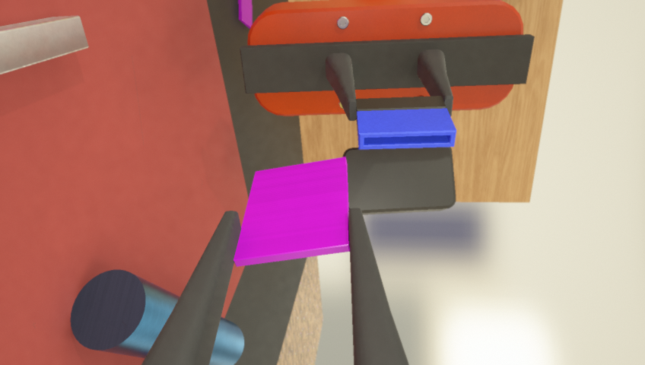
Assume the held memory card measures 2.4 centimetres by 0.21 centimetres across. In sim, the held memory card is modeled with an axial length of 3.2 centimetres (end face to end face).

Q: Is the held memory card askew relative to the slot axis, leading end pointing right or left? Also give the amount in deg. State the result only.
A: 0 deg

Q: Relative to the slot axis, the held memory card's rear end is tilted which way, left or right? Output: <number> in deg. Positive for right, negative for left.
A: 0

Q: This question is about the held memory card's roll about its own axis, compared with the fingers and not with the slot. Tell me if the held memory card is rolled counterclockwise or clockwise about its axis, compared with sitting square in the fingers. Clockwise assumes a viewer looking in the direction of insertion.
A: Counterclockwise

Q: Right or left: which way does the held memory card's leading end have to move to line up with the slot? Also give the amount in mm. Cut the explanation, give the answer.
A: Right, 29.2 mm

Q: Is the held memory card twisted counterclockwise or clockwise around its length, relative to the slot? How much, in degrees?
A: Counterclockwise, 9 deg

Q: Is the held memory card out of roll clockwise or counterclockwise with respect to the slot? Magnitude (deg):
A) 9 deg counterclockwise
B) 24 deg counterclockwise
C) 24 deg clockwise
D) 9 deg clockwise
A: A

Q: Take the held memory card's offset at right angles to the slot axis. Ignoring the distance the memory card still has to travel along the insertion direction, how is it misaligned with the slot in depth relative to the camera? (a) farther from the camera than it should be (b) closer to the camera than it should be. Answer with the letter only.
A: b

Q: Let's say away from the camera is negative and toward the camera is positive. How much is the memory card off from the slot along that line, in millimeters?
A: +3.2 mm
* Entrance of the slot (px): (406, 140)
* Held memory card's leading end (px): (300, 167)
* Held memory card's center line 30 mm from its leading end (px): (291, 249)
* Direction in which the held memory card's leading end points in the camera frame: [0.02, -0.59, 0.81]
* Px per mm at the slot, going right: 3.6
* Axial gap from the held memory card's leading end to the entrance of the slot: 14.2 mm
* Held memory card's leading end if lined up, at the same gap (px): (414, 168)
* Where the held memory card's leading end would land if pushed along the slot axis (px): (303, 139)
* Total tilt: 0 deg
